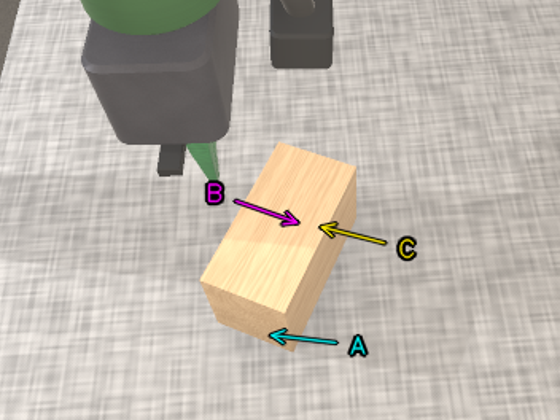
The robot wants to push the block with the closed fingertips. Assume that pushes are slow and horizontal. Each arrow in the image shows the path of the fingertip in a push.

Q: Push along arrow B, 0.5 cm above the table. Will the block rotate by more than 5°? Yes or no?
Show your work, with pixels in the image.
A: The push goes from [235, 201] to [296, 222].
In the image, it goes mostly right.
The center of mass is at [286, 245]. Projected to the push's height, it's at [289, 264].
The push's line passes above the center of mass.
Pushing right, above the center of mass, turns it clockwise.
Answer: Yes
